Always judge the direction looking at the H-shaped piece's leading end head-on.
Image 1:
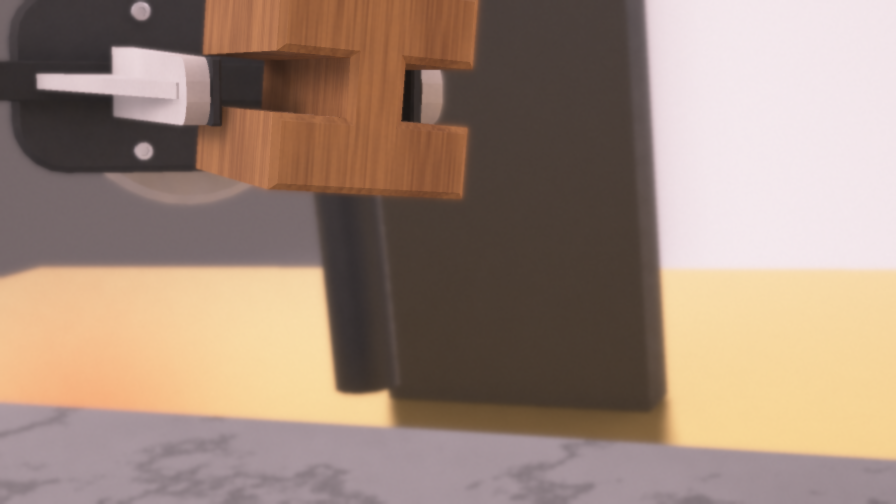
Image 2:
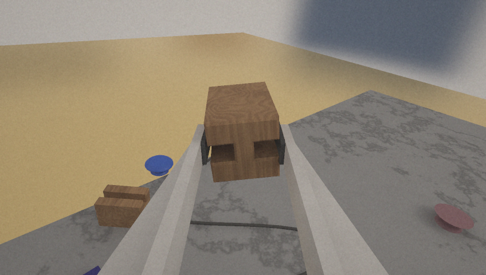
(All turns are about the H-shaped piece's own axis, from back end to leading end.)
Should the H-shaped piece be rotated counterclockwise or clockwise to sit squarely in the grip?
Counterclockwise
